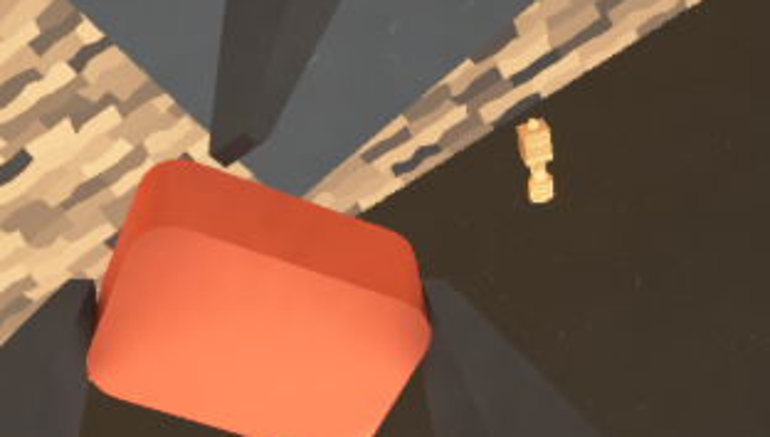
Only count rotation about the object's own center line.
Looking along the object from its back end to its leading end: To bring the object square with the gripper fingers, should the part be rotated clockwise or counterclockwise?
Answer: counterclockwise
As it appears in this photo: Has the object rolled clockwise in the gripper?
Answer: yes
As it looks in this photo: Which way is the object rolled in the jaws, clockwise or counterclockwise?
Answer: clockwise
